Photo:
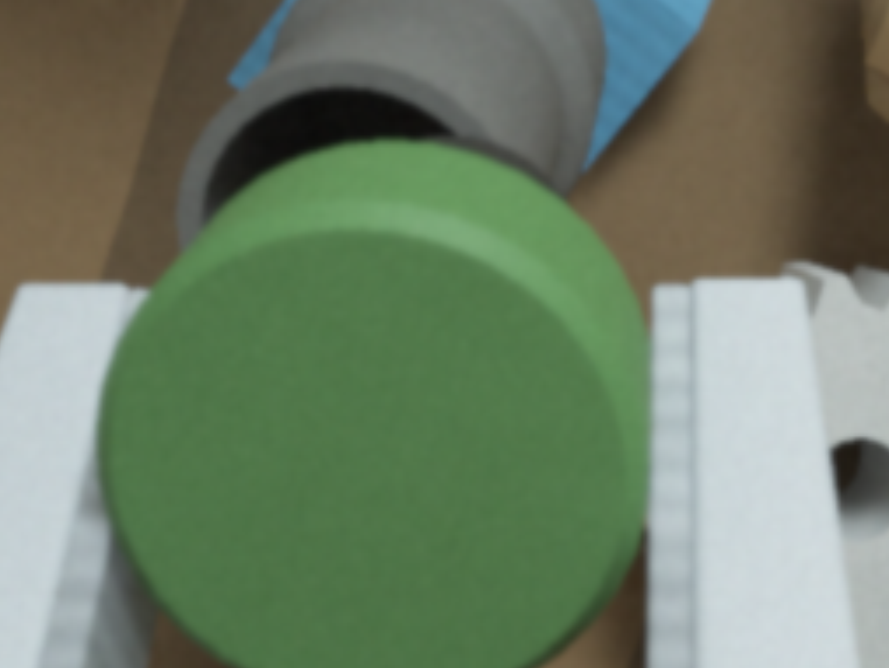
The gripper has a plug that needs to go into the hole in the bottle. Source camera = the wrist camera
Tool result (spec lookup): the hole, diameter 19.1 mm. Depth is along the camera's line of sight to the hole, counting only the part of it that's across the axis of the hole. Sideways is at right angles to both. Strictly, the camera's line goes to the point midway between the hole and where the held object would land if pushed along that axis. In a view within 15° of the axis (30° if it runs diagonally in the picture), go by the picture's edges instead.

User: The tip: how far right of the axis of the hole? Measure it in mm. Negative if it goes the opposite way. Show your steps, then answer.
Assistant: Tip at (459, 254), hole at (351, 234)
Gap along the axis ≈ 1.9 mm
Pushed straight in, it lands at (462, 246)
Its miss has a component of 104.2 px right
Scale that way ≈ 15.94 px/mm
Offset = 104.2 / 15.94 = 6.5 mm
=> 6.5
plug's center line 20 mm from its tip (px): (415, 362)
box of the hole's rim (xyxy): [202, 85, 501, 375]
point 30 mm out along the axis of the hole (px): (249, 403)
